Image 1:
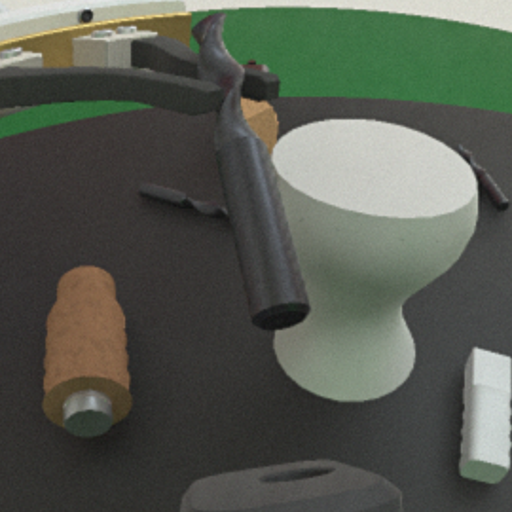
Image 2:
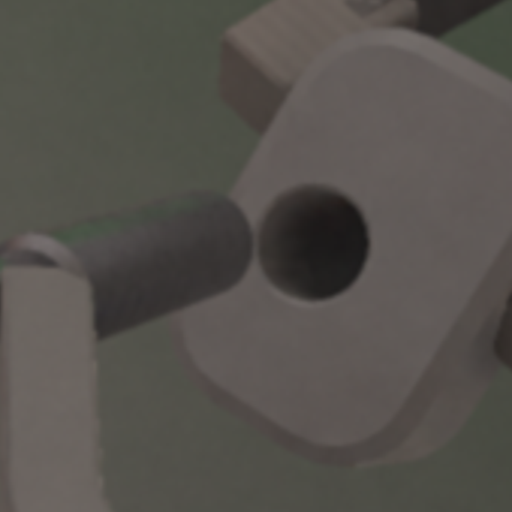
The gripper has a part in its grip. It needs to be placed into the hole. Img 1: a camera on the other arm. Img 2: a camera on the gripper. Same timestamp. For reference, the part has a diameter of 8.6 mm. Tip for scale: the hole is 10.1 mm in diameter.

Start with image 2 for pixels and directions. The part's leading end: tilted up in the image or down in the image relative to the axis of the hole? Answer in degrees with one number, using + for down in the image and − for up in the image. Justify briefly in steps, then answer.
Leading end at (206, 241)
20 mm back along its center line: (101, 275)
If it were straight, that would be at (118, 219)
The difference has a component of 58.7 px down in the image
At about 14.11 px/mm, that's 58.7 / 14.11 = 4.2 mm
Its back end leans asin(4.2 / 20) = 12° that way, so its leading end points up in the image
So: -12
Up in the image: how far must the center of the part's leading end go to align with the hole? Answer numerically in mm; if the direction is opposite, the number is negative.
2.1
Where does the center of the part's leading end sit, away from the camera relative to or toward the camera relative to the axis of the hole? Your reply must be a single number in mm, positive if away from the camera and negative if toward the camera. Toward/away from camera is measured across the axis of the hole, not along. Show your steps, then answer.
Image 2: leading end at (206, 241), hole at (311, 244)
Image 1: leading end at (282, 321), hole at (295, 474)
Let g be the gap along the axis, d the offset away from image 2's camera, and s the offset downward in image 2
s ≈ 2.1 mm
In image 2 it looks 7.9 mm out along the axis: 0.27 g + 0.96 d - 0.02 s = 7.9
In image 1 it looks 21.5 mm out along the axis: 0.99 g + 0.06 d + 0.12 s = 21.5
Solving: g = 21.3 mm, d = 2.3 mm
So: 2.3
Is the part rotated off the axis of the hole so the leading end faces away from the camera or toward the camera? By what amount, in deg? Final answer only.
Toward, 1°
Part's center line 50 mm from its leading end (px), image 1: (223, 83)
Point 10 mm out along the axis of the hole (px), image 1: (285, 401)
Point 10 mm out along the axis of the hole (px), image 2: (279, 235)
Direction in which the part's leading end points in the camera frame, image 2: [0.51, -0.15, 0.85]
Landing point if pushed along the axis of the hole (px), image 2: (280, 260)
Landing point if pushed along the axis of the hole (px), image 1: (303, 470)
